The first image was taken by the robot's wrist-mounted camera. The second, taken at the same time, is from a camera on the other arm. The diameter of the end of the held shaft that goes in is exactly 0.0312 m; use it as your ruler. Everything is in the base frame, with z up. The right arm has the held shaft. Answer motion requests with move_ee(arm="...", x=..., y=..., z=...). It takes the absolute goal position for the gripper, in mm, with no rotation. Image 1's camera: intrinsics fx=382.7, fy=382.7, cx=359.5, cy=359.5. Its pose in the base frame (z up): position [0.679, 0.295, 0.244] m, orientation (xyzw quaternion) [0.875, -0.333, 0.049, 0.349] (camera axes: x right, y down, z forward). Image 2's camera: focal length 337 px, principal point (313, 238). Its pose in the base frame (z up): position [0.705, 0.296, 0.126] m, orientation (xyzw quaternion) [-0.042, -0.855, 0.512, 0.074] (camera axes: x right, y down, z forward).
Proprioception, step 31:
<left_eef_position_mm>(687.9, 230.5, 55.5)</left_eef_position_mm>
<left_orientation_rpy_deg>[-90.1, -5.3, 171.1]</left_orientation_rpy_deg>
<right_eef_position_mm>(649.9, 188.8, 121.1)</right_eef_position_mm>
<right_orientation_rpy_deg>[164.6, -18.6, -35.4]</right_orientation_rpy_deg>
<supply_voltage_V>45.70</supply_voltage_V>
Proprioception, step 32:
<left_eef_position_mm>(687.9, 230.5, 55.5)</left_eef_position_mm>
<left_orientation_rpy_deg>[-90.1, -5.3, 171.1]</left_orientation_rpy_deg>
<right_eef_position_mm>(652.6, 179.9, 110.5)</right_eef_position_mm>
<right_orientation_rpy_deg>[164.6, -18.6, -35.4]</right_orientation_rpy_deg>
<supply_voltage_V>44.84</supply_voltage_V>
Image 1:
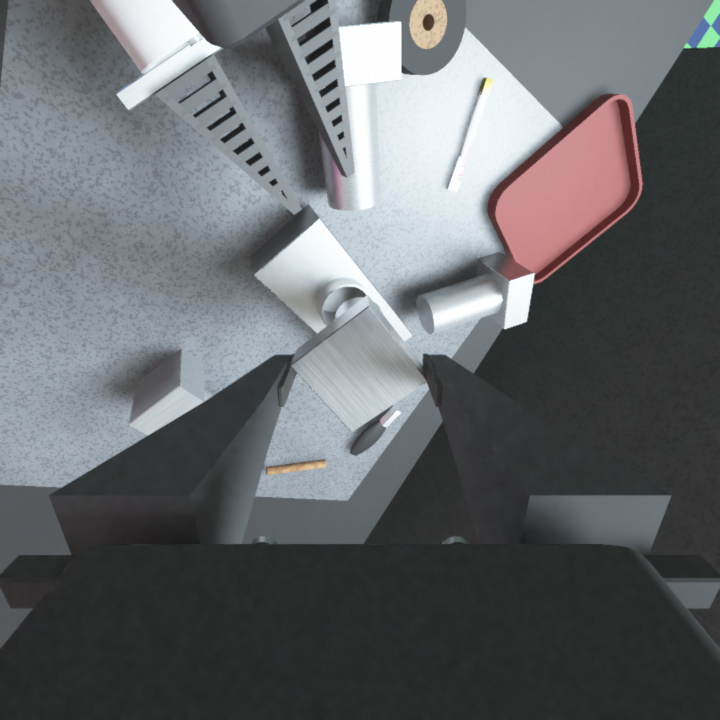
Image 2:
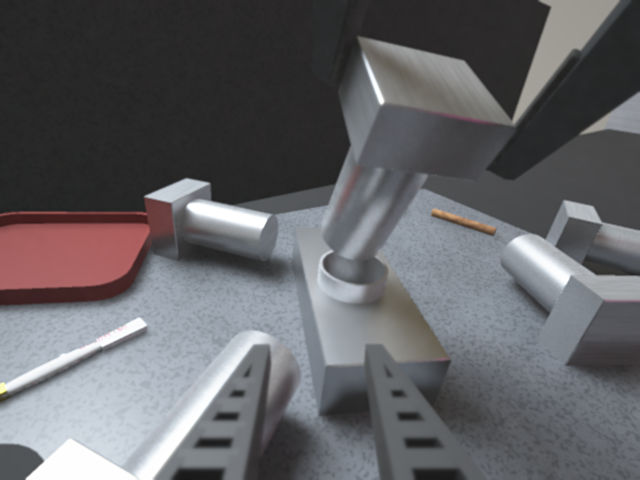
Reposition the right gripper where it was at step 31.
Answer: move_ee(arm="right", x=649.9, y=188.8, z=121.1)
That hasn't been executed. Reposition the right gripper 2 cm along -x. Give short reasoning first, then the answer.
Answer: Now at (652.6, 179.9, 110.5)
Move by (-20.0, 0.0, 0.0)
x: 652.6 - 20.0 = 632.6
y: 179.9 + 0.0 = 179.9
z: 110.5 + 0.0 = 110.5
So: move_ee(arm="right", x=632.6, y=179.9, z=110.5)
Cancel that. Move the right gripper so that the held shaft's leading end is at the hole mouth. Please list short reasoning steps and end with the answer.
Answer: Now at (652.6, 179.9, 110.5)
Move by (-2.2, 3.4, -15.9)
x: 652.6 - 2.2 = 650.4
y: 179.9 + 3.4 = 183.3
z: 110.5 - 15.9 = 94.6
So: move_ee(arm="right", x=650.4, y=183.3, z=94.6)
